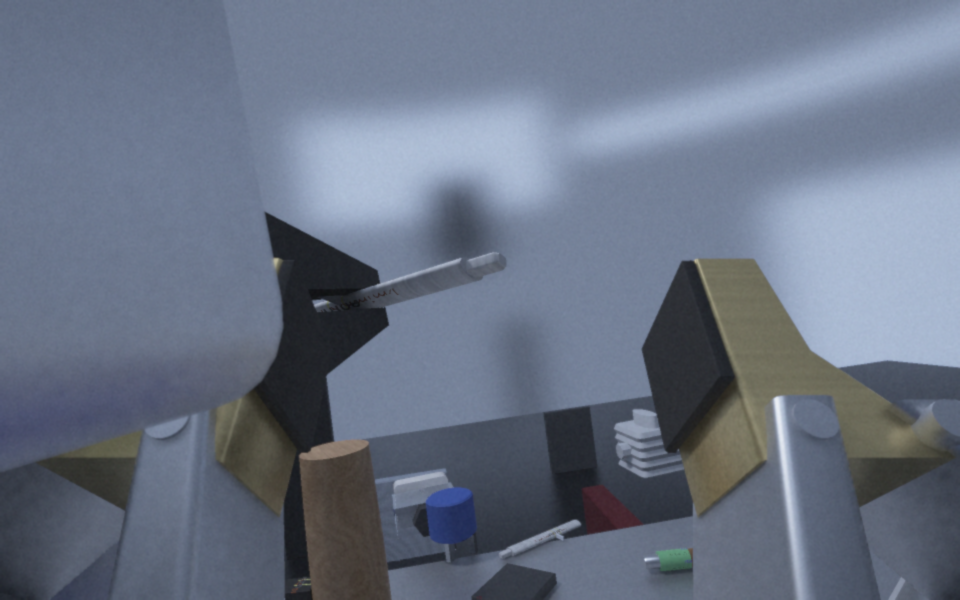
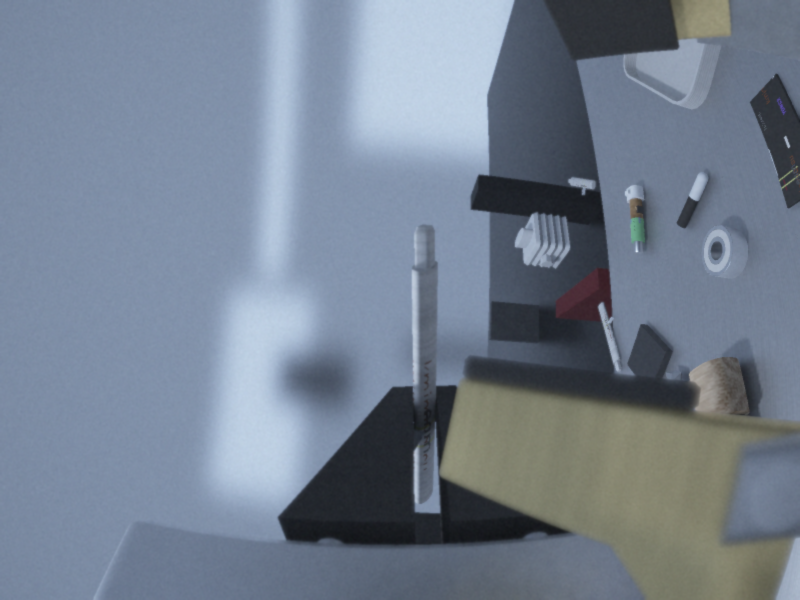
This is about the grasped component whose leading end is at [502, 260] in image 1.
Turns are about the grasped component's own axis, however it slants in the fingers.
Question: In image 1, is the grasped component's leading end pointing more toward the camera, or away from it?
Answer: Toward
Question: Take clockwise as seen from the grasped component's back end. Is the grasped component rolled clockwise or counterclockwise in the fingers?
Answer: Counterclockwise
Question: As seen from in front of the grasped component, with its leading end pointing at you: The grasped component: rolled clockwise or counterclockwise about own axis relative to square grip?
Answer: Clockwise
